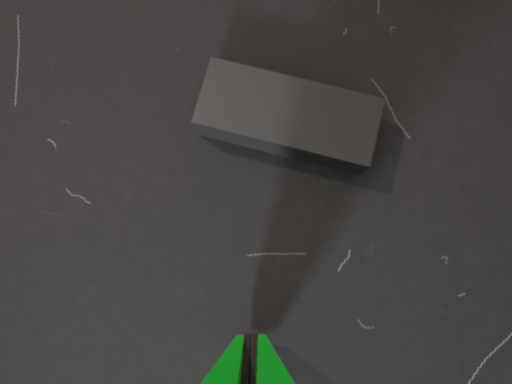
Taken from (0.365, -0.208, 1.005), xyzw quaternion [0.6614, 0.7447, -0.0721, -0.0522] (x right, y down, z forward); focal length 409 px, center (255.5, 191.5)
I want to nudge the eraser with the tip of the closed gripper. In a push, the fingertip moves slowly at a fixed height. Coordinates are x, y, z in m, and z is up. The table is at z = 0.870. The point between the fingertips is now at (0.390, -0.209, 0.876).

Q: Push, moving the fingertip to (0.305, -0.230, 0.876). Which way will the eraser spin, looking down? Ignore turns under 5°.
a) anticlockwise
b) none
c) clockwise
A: c

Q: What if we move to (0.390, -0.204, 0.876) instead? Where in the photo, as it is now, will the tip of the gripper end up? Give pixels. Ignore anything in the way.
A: (267, 351)

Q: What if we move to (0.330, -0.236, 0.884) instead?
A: (187, 140)
